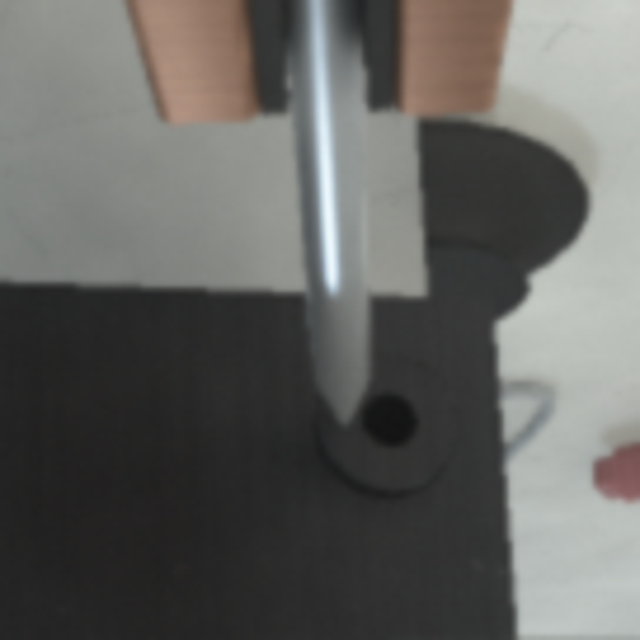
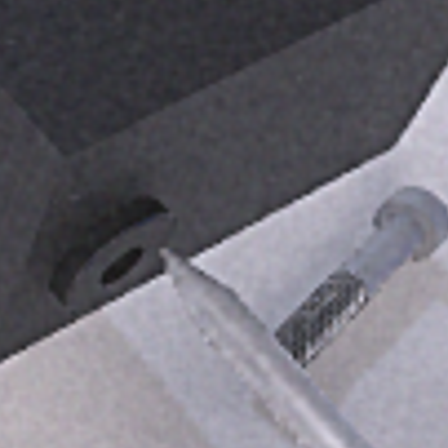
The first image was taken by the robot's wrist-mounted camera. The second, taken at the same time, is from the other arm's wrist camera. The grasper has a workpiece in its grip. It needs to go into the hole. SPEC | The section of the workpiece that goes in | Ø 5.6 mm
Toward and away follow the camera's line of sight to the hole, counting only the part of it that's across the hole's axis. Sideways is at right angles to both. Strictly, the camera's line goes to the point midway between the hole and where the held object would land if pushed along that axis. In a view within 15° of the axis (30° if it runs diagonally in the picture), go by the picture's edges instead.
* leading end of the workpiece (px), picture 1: [344, 421]
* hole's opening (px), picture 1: [389, 420]
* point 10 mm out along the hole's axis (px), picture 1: [408, 384]
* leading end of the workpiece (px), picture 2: [162, 249]
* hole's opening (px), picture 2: [121, 266]
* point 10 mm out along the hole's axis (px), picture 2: [180, 332]
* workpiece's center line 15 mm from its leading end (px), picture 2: [253, 353]
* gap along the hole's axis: 0.8 mm
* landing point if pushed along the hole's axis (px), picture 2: [157, 244]
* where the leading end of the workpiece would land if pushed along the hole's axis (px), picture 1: [343, 424]

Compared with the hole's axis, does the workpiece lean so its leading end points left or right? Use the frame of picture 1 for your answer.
right

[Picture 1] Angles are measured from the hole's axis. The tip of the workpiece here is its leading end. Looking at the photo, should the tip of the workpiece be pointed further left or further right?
It should be pointed further left.

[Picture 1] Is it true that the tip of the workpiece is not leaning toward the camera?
No

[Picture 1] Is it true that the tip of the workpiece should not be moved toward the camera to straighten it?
Yes

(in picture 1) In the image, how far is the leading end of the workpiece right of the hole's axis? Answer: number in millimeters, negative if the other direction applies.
-4.2

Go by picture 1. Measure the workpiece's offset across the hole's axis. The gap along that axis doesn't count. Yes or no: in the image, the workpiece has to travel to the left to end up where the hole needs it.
No

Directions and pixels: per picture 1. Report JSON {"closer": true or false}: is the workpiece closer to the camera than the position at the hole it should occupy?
{"closer": true}

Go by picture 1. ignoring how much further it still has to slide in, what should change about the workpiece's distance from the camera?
make it farther
